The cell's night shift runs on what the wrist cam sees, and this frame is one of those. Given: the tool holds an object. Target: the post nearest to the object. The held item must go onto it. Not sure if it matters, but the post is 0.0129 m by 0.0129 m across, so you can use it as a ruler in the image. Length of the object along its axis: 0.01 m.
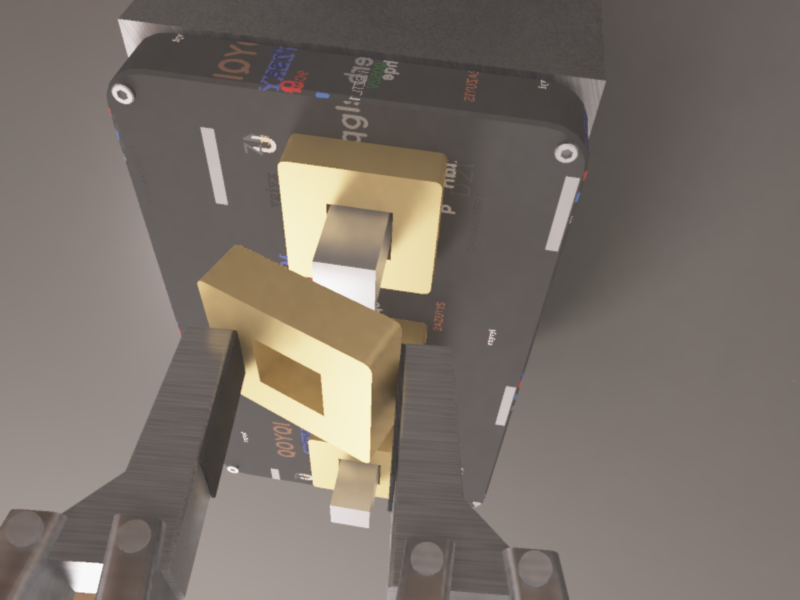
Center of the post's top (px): (344, 287)
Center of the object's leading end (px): (319, 339)
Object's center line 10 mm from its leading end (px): (288, 378)
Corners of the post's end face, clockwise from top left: (311, 261), (375, 270), (374, 312), (314, 303)
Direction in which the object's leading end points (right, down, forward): [0.49, -0.67, 0.56]
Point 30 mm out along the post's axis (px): (309, 410)
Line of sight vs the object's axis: 63°
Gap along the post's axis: 16.7 mm
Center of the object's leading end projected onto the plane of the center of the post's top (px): (338, 274)
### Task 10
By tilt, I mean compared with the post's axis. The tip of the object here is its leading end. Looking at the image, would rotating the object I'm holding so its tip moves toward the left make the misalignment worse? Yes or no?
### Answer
No
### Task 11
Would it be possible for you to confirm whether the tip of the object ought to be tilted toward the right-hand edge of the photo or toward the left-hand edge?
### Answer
It ought to be tilted toward the left-hand edge.
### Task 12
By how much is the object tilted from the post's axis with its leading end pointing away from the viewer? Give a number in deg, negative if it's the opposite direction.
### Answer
-6
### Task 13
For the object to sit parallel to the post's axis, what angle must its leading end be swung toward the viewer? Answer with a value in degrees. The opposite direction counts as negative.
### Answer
-6
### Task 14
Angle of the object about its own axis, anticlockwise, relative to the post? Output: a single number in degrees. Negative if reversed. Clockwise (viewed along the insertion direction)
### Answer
-1
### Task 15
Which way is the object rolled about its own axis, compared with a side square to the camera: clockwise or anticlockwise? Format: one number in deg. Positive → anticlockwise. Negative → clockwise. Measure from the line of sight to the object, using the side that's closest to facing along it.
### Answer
23
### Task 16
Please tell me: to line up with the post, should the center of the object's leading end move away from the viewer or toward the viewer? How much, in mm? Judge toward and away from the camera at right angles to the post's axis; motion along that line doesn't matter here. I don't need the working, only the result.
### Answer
3.4 mm away
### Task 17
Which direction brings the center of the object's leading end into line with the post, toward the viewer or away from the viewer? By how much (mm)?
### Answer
3.4 mm away
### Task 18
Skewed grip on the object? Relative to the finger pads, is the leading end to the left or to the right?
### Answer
Right
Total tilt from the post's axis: 21°
